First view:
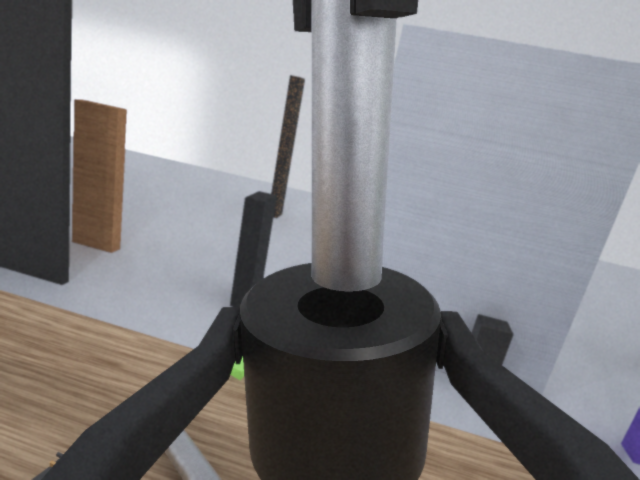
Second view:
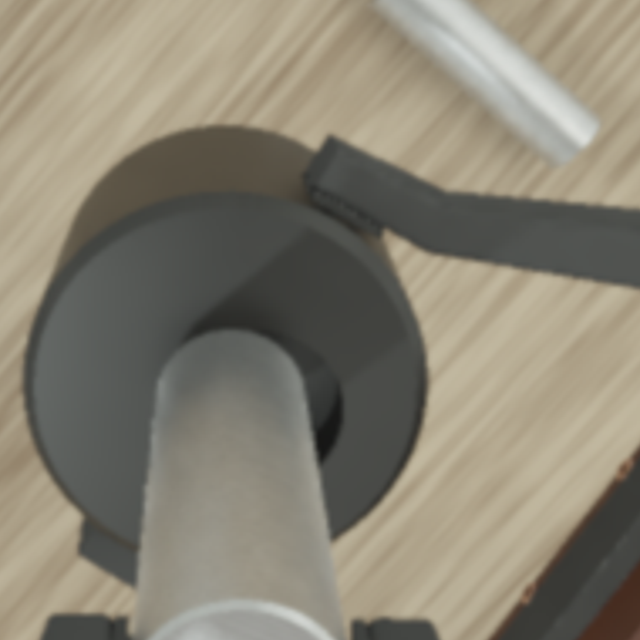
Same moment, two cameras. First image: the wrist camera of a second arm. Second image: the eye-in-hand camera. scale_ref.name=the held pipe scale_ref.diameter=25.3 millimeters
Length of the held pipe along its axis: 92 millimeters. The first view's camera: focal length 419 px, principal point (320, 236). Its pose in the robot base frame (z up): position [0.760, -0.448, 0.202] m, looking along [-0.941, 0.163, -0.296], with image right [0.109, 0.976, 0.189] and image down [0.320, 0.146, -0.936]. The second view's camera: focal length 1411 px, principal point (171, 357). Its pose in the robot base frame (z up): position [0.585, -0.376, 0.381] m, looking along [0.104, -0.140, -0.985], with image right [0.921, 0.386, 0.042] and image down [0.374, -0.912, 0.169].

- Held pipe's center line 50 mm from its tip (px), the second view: (234, 531)
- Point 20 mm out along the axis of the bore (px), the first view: (341, 251)
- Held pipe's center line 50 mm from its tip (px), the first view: (350, 135)
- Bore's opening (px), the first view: (340, 304)
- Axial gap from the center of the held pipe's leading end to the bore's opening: 8.0 mm

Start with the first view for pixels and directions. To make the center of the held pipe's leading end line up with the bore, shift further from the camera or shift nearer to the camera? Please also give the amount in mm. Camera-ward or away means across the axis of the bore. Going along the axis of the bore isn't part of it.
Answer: Nearer, 7.2 mm

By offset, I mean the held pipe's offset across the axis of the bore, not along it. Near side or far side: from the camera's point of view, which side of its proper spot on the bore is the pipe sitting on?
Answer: Far side
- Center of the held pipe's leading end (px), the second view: (230, 400)
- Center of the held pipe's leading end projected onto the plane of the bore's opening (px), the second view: (229, 383)

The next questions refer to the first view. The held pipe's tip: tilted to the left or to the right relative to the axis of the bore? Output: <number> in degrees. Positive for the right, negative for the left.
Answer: 0

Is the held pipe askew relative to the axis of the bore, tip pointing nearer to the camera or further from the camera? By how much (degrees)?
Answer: 0°
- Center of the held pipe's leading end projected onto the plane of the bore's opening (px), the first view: (345, 295)
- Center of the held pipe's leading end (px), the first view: (346, 275)
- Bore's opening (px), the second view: (258, 412)
